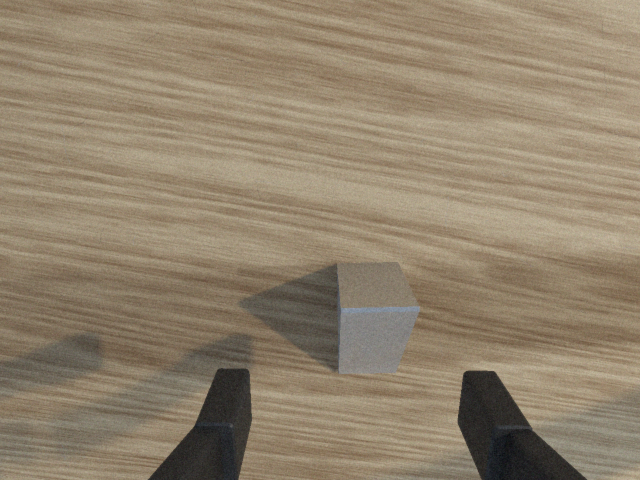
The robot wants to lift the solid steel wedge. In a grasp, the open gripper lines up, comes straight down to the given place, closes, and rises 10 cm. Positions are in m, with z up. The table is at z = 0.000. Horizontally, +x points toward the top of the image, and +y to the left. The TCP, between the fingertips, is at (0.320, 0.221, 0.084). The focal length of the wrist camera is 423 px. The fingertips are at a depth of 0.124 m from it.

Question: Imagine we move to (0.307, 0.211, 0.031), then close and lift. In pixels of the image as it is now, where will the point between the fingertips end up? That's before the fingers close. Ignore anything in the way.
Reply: (369, 340)

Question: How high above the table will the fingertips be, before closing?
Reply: 0.031 m

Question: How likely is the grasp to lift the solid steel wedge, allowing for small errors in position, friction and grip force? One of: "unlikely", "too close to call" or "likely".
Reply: likely

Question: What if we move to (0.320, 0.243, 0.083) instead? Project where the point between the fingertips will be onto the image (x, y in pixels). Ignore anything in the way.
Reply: (278, 394)

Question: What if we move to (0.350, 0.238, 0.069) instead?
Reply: (298, 281)

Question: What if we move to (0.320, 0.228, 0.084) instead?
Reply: (332, 396)
